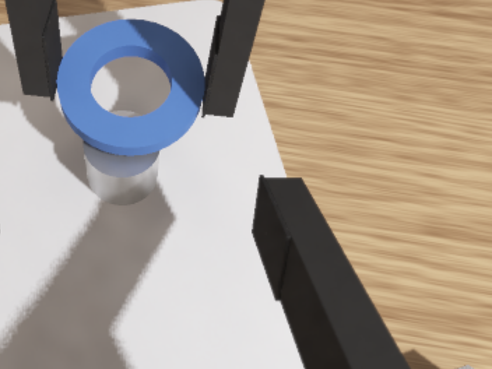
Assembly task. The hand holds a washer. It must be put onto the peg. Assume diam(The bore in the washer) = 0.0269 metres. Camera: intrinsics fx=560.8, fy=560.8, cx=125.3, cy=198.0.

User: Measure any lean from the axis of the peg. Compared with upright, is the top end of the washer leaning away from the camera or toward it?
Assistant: toward

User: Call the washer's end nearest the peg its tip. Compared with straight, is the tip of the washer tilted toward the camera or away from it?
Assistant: The tip is tilted 5° away from the camera.

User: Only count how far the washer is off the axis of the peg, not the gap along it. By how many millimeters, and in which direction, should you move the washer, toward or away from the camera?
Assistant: 18 mm toward the camera

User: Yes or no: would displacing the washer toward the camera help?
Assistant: Yes

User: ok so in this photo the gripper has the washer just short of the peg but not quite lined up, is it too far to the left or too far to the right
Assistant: too far to the right

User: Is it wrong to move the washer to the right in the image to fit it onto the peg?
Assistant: Yes

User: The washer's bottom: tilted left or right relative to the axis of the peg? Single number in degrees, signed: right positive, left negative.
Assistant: 0

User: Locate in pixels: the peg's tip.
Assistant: x=122, y=143

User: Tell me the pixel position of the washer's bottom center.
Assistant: x=130, y=90

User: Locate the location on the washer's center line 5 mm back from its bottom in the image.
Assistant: x=130, y=82

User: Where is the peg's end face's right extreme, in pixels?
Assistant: x=160, y=142

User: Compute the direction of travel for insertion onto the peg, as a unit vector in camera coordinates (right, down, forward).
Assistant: [0.00, 0.43, 0.90]

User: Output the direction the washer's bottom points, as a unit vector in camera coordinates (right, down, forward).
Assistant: [0.01, 0.34, 0.94]

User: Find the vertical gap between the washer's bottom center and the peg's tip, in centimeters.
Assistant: 0.4 cm

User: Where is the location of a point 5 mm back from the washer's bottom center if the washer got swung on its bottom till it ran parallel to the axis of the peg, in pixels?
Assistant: x=130, y=81

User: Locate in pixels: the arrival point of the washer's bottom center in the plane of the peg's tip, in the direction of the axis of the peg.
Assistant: x=130, y=98
